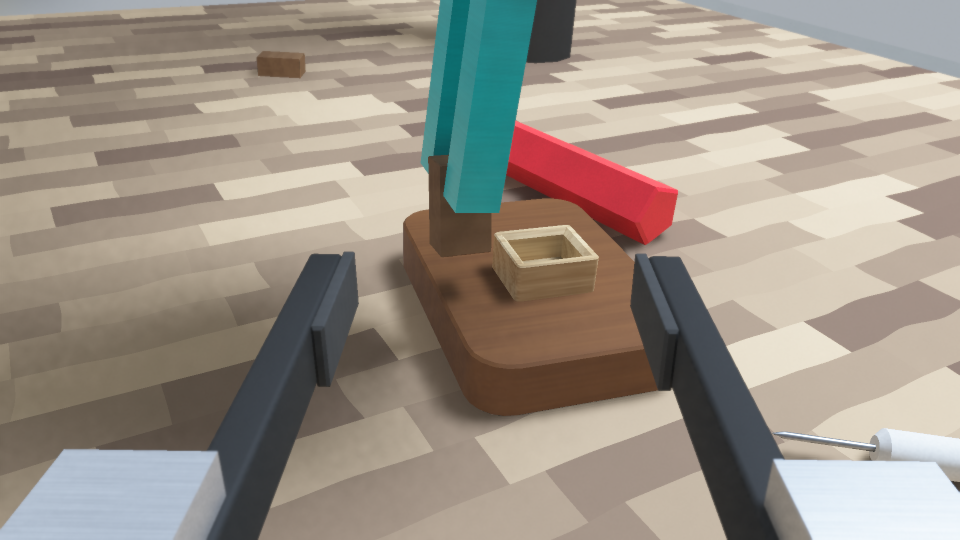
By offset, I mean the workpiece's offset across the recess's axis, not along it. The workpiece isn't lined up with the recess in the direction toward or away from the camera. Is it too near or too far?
Too near
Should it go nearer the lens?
No
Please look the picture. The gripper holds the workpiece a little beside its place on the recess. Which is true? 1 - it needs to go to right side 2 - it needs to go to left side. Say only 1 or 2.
1
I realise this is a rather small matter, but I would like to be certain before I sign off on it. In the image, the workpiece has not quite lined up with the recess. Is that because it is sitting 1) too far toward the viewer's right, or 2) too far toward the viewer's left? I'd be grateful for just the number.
2
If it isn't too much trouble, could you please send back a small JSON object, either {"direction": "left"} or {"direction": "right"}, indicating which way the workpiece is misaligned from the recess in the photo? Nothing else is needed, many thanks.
{"direction": "left"}
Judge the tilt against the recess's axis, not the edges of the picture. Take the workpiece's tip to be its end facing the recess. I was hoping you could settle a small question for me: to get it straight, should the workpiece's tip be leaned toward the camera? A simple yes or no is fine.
No
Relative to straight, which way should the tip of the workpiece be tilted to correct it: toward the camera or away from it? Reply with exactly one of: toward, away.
away
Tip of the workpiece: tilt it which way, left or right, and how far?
3° to the left
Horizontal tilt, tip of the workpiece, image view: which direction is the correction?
Left
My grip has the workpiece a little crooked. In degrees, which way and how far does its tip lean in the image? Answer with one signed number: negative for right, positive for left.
-3°
